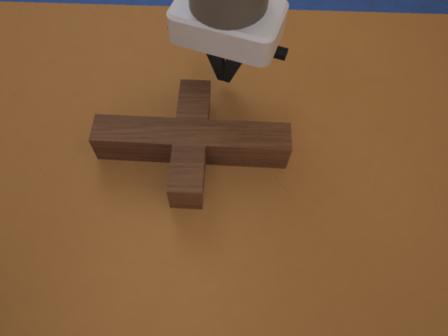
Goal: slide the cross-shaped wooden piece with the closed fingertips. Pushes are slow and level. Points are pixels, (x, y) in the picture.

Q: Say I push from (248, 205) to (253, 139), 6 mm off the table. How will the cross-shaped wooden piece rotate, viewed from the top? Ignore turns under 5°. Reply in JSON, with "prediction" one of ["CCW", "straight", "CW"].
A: {"prediction": "CCW"}
